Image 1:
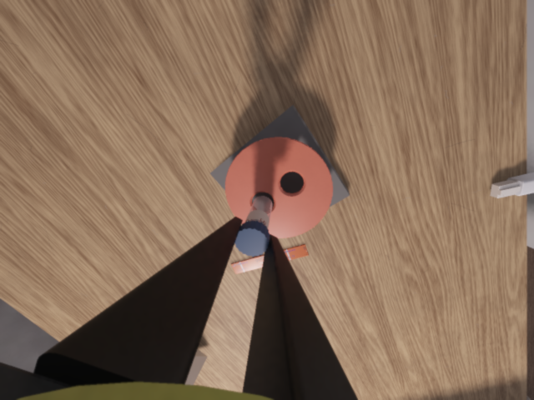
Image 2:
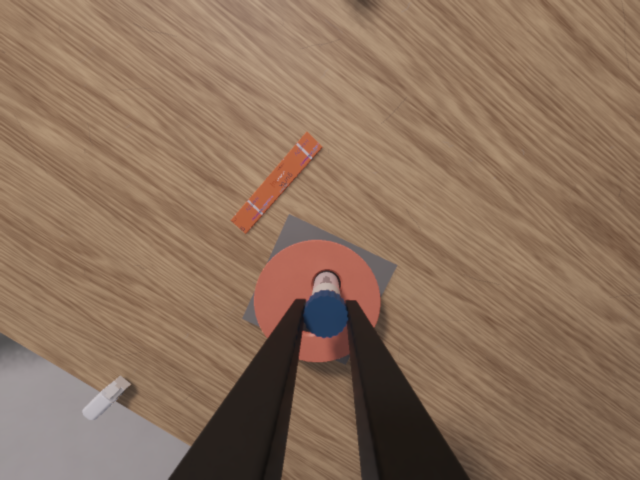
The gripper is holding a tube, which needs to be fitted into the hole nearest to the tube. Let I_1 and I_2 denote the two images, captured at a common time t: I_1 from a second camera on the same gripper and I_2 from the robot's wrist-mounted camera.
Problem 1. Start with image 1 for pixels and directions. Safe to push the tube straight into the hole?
Yes. It's lined up and straight, so guide it straight in.
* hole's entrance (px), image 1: (262, 203)
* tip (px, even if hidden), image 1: (262, 204)
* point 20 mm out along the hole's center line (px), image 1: (259, 214)
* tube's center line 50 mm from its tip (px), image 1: (252, 240)
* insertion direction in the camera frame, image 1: [0.09, -0.43, 0.90]
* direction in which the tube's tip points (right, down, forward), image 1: [0.09, -0.43, 0.90]
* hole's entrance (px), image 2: (327, 284)
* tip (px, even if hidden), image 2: (326, 283)
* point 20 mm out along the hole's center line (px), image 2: (327, 294)
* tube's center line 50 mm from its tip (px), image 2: (325, 314)
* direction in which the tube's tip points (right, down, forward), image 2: [0.01, -0.13, 0.99]
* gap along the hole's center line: 0.2 mm
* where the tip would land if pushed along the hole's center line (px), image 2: (326, 283)
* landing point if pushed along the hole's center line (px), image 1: (262, 204)
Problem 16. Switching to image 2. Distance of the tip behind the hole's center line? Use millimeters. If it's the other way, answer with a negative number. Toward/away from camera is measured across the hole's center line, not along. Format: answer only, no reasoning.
-0.9
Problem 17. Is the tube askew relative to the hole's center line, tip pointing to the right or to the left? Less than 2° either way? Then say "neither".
neither
